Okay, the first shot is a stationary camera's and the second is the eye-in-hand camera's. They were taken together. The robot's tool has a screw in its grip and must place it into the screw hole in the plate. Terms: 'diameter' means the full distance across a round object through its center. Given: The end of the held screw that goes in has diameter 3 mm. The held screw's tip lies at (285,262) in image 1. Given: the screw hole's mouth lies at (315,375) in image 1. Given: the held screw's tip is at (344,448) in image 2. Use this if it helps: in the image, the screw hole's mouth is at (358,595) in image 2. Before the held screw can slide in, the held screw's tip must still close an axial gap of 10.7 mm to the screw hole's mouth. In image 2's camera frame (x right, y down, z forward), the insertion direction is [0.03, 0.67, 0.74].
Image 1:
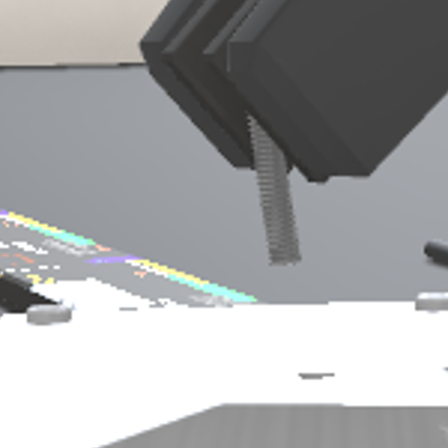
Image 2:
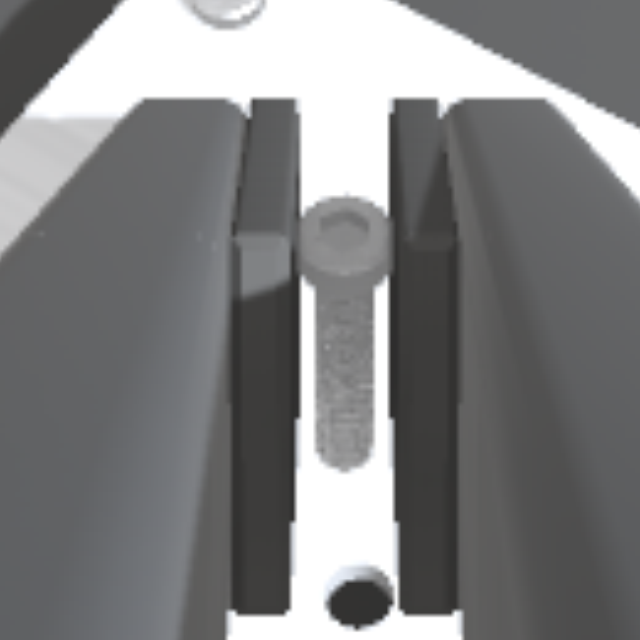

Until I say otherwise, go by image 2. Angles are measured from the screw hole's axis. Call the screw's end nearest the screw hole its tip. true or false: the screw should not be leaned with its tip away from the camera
false

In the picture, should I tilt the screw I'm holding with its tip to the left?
No

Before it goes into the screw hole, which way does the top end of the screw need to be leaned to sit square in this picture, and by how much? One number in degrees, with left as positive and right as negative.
2°

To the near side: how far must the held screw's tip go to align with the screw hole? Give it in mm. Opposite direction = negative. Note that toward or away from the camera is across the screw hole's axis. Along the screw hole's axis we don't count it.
2.9

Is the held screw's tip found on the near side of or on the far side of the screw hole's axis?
Far side
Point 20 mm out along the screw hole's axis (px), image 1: (305,156)
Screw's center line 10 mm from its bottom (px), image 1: (268,151)
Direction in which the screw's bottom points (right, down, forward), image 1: [0.11, 0.95, 0.31]
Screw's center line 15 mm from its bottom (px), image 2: (344,265)
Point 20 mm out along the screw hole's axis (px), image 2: (346,408)
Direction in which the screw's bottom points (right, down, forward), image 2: [0.00, 0.74, 0.67]
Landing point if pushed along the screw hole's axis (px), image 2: (350,545)
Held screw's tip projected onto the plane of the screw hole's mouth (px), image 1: (291,380)
